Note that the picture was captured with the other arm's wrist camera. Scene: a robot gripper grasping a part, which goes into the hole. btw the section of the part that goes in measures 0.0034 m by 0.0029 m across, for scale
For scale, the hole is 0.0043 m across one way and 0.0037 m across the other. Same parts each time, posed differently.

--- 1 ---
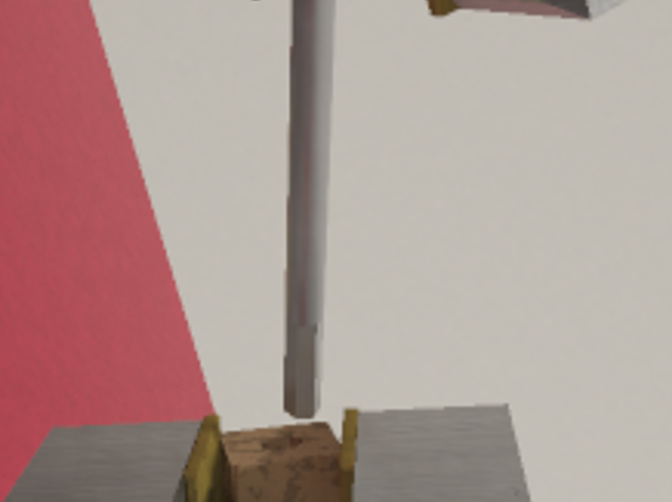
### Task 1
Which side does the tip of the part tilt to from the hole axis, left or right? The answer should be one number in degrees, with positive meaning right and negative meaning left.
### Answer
-5
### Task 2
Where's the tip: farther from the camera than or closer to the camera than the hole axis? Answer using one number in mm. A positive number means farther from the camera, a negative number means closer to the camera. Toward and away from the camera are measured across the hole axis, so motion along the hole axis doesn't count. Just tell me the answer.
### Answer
0.3
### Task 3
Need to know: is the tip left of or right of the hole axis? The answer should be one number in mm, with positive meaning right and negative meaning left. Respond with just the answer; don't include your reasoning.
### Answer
2.1
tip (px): (301, 410)
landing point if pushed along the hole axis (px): (303, 440)

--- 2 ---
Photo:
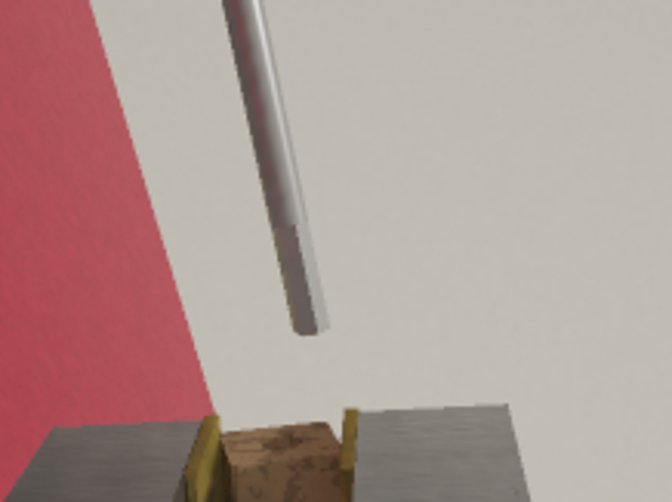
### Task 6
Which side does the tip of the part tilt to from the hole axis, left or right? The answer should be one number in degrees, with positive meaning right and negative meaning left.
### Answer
8
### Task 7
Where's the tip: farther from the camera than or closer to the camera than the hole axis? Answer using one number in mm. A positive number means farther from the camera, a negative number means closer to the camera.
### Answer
1.2
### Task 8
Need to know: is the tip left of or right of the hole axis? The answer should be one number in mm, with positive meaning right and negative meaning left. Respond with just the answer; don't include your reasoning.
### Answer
3.5
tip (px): (312, 331)
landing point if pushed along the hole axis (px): (319, 435)

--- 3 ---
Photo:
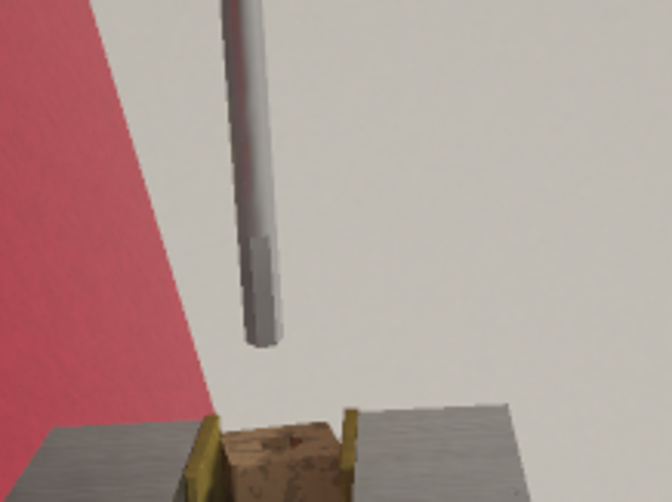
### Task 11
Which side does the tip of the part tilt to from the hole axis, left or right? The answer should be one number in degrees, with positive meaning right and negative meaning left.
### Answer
-1
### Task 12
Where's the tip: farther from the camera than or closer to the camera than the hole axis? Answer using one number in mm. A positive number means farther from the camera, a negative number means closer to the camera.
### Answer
-1.6
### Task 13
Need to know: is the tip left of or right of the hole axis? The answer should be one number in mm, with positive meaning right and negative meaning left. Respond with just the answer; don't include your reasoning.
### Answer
-0.7
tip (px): (264, 342)
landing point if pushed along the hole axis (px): (273, 449)

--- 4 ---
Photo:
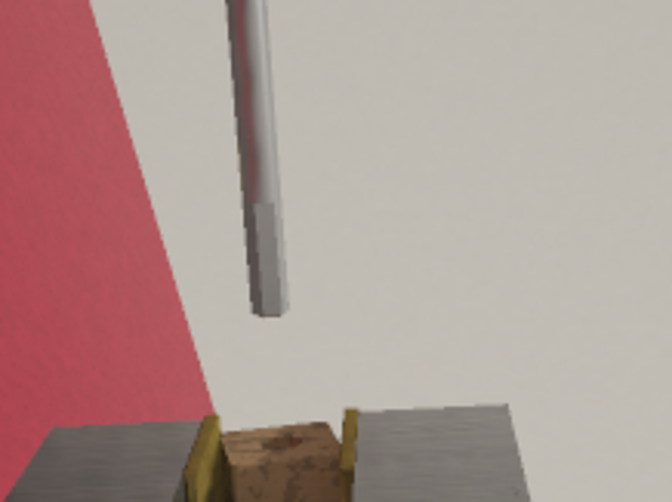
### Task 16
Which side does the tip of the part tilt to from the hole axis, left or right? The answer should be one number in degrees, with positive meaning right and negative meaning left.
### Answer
0
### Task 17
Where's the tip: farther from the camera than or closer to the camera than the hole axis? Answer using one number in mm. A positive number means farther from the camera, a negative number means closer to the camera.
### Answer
0.0
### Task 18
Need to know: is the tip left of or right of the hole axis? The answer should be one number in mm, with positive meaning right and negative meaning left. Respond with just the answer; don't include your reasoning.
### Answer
0.0
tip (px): (270, 313)
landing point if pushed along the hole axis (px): (280, 442)

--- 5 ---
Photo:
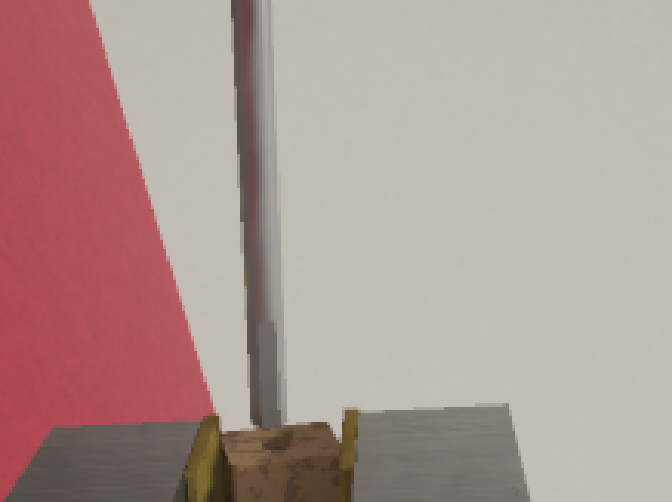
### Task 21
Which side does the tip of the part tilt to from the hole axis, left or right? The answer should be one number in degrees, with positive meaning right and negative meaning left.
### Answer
-2
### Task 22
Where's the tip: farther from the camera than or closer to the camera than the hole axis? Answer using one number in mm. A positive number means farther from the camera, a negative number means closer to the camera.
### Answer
2.0
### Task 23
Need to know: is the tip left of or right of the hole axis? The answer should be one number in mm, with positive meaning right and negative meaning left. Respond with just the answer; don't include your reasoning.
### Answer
-0.9
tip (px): (269, 424)
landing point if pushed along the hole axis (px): (270, 436)

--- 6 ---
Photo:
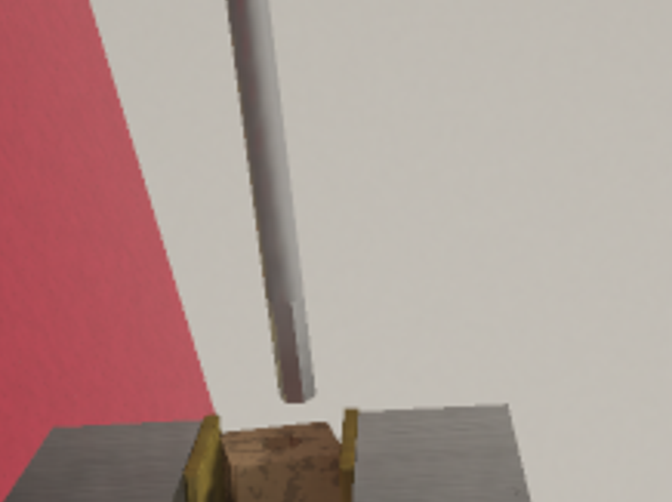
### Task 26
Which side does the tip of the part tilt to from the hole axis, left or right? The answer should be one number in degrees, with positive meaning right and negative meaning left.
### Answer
3
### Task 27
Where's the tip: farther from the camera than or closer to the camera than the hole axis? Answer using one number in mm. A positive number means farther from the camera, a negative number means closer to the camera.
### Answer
0.4
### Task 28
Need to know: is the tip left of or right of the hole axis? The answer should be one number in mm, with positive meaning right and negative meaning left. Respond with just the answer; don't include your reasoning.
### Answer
1.8
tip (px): (297, 397)
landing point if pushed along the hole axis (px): (300, 439)

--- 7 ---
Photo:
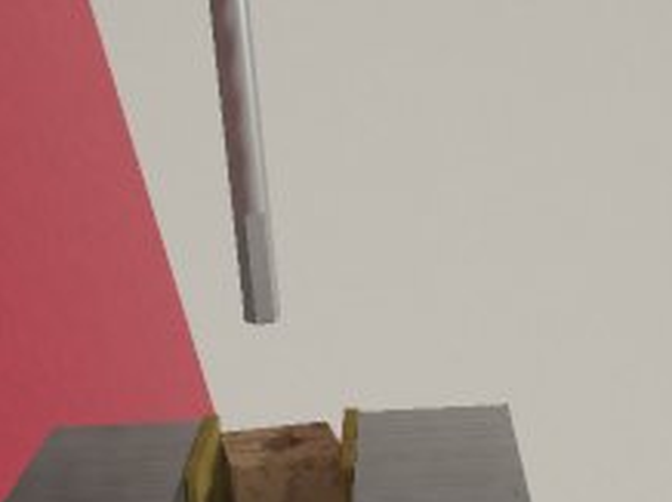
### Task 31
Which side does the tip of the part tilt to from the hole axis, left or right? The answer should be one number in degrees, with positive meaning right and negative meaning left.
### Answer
1
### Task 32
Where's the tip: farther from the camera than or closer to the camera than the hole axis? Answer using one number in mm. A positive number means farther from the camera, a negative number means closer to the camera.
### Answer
4.9
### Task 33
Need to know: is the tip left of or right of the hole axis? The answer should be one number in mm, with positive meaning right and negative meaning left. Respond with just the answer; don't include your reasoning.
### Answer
-0.7
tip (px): (263, 321)
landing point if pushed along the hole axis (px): (271, 426)

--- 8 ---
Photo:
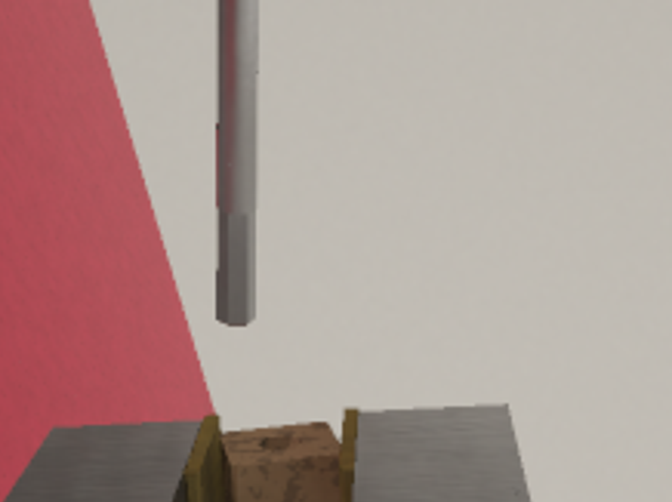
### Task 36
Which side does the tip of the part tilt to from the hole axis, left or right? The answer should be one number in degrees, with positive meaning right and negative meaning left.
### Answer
-5
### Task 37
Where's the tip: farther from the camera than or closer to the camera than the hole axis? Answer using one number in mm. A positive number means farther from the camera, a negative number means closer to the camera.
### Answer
-0.7
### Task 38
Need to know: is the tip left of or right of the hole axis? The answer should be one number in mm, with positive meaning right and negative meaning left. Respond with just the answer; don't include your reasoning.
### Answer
-3.1
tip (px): (235, 321)
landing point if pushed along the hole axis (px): (246, 448)
